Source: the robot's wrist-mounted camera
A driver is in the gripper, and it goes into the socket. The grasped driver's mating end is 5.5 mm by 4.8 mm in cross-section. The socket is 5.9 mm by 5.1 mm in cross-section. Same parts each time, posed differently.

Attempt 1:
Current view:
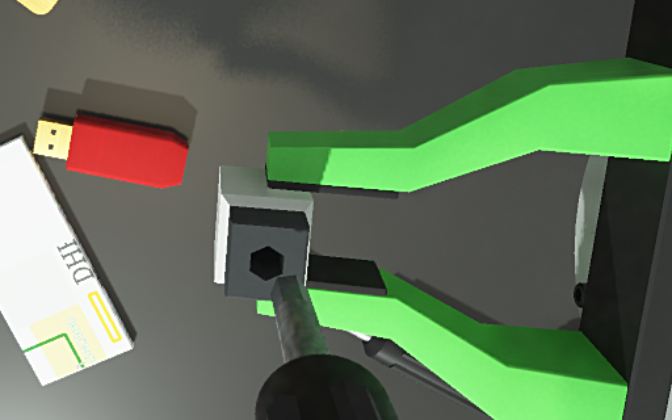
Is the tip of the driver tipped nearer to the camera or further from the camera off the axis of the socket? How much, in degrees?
further, 3°

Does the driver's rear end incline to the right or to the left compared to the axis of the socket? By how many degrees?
right, 1°

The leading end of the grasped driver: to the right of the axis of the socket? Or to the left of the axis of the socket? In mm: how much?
right, 2.5 mm

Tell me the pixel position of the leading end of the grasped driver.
(288, 290)

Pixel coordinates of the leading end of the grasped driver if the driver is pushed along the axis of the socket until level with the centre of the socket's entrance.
(285, 275)

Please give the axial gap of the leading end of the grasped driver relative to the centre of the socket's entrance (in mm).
5.7 mm

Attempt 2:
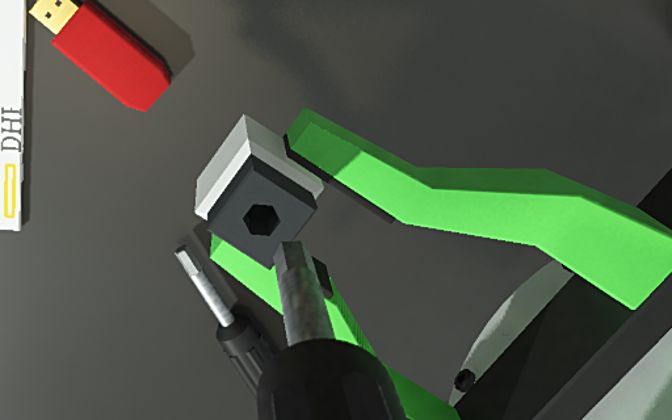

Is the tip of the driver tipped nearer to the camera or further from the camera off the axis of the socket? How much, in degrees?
0°

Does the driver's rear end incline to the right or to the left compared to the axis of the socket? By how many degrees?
0°

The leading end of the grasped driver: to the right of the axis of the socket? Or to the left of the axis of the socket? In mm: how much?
right, 3.5 mm

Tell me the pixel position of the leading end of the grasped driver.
(291, 255)

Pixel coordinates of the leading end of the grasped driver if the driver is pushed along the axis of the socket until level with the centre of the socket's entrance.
(287, 234)

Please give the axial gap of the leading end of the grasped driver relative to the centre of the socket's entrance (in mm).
7.9 mm

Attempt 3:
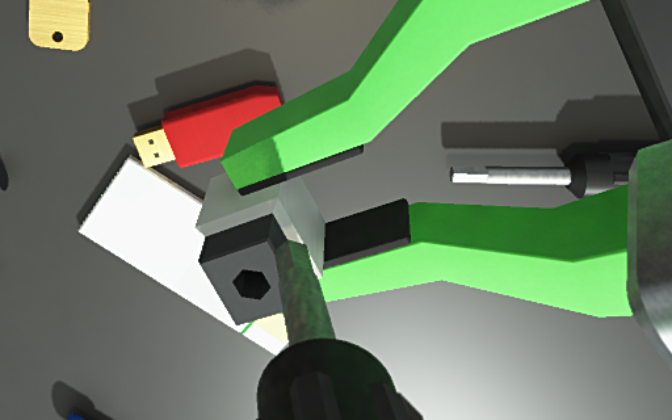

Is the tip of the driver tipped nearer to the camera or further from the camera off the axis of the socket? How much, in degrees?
further, 11°

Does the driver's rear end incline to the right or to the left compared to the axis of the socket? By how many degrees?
right, 7°

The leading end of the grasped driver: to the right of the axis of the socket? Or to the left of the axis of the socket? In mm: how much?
right, 5.2 mm

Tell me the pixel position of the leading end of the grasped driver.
(292, 255)

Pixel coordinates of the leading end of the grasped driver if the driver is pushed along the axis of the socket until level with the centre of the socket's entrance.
(292, 253)

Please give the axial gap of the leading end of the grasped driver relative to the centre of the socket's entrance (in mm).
0.7 mm

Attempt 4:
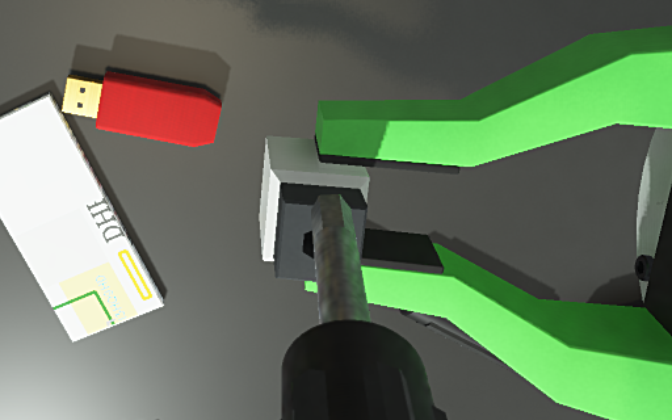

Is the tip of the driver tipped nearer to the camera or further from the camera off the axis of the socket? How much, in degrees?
nearer, 4°

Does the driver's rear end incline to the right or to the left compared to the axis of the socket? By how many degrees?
left, 4°

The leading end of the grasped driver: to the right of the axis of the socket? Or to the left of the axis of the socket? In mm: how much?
right, 2.7 mm

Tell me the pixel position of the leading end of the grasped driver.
(330, 208)

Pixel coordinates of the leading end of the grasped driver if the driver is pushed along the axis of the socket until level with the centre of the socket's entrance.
(328, 201)

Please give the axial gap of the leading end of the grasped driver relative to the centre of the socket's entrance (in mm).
2.6 mm

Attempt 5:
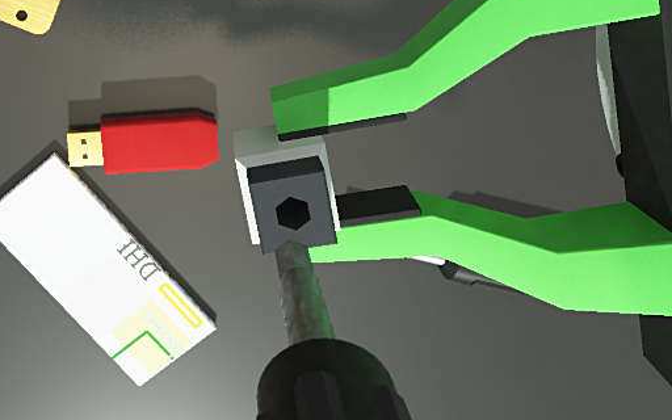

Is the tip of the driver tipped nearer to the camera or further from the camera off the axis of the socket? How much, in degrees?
0°

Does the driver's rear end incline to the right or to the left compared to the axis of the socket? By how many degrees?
0°

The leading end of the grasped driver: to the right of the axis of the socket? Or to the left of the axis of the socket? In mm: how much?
left, 1.7 mm

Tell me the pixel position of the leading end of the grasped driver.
(292, 255)

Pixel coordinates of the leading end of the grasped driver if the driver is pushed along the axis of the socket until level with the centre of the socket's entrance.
(285, 227)

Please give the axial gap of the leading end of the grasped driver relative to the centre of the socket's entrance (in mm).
10.8 mm

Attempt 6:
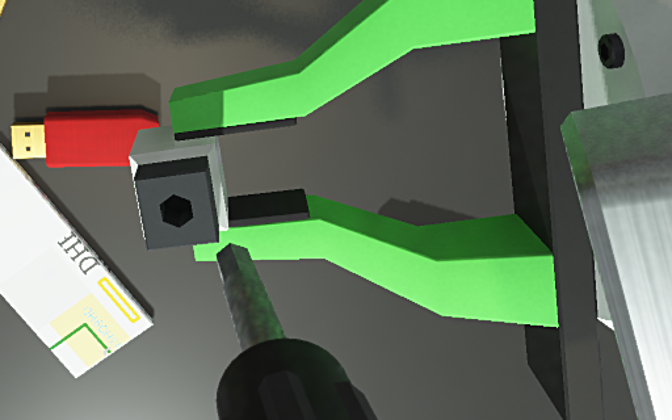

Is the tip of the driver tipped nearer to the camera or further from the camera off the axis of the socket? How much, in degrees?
further, 1°

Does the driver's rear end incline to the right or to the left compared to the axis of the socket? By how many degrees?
right, 7°

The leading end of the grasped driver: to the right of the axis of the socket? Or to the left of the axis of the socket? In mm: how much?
right, 9.0 mm

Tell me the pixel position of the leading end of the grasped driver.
(232, 258)

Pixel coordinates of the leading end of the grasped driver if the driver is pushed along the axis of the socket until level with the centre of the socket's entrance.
(231, 229)

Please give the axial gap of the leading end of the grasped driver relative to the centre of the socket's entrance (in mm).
11.4 mm

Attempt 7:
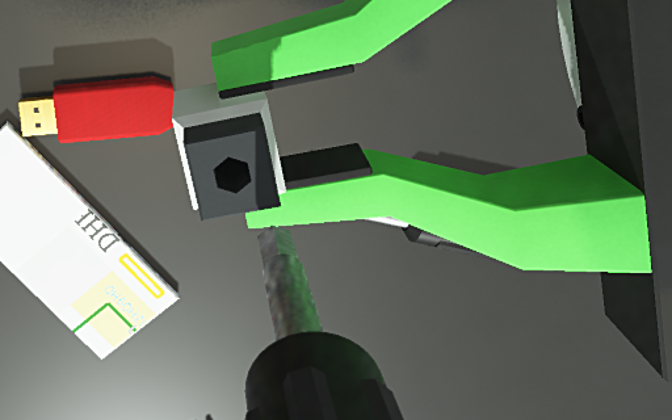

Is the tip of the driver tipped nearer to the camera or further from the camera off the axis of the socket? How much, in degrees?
0°

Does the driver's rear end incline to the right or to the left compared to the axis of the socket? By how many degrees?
0°

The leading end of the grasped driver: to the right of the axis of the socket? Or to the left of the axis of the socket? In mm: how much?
right, 4.2 mm

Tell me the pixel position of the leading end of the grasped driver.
(275, 240)

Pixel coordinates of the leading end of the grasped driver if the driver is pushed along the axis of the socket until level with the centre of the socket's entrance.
(273, 233)

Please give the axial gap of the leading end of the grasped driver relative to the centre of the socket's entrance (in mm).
2.5 mm

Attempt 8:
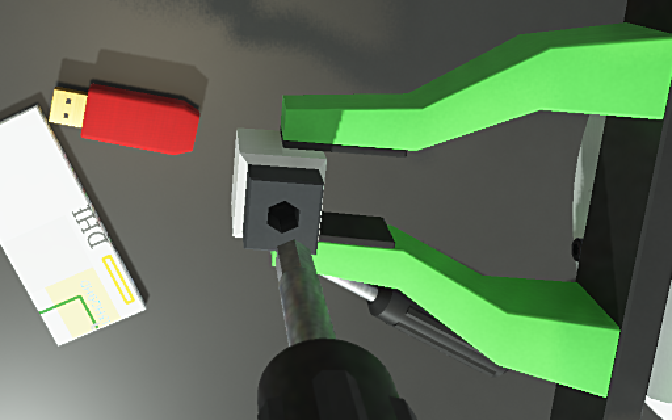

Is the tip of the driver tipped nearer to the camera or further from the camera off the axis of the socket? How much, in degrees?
0°

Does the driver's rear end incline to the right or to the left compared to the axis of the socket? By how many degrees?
0°

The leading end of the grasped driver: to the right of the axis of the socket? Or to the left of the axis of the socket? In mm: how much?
0.0 mm

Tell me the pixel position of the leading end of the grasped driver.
(292, 255)

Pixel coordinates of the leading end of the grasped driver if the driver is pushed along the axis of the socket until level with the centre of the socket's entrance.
(283, 217)

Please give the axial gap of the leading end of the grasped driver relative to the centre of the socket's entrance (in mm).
15.7 mm
